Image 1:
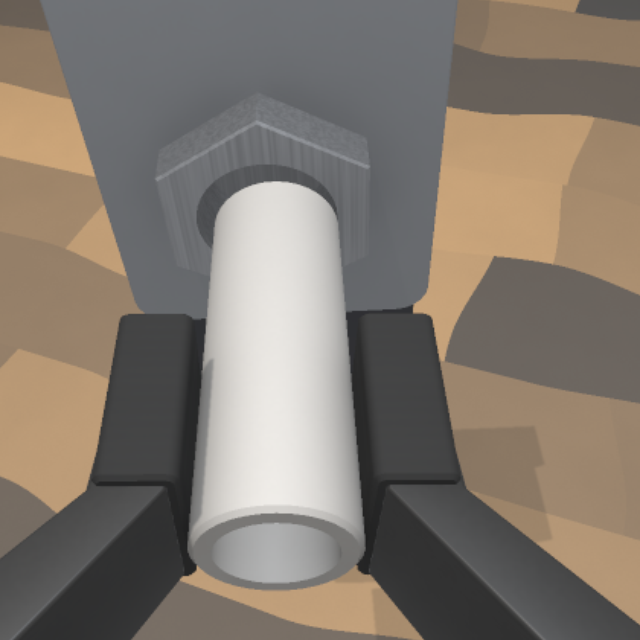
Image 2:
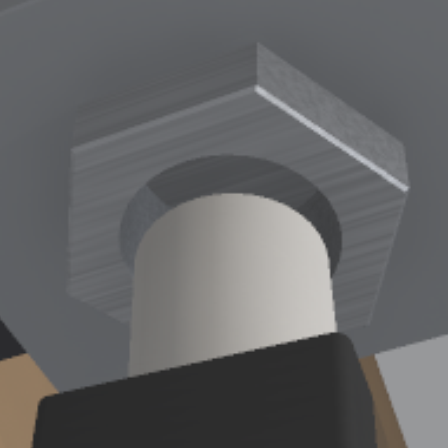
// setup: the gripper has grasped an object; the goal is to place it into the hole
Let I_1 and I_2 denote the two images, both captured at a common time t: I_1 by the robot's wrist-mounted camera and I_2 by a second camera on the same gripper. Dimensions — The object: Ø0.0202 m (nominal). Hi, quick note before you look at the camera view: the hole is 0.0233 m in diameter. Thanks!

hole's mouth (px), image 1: (267, 220)
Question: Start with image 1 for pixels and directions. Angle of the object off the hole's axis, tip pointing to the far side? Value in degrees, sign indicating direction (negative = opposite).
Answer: +2
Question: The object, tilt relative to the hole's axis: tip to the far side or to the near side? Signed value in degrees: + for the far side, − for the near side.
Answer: +2
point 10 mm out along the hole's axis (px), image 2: (229, 312)
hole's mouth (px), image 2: (230, 245)
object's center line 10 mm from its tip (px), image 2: (233, 338)
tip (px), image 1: (276, 231)
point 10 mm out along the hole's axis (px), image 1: (266, 263)
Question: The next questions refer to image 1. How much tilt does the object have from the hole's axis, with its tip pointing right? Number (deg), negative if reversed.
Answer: 0
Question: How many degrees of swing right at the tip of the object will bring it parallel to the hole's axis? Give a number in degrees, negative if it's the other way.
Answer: 0
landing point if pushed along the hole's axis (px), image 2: (232, 257)
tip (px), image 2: (231, 271)
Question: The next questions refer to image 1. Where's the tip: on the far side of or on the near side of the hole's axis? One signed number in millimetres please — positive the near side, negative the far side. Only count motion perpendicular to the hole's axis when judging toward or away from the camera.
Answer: -0.4
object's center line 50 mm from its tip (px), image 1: (276, 508)
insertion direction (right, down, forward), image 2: [-0.01, -0.74, 0.67]
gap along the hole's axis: 2.2 mm
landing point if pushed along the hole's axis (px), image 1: (276, 222)
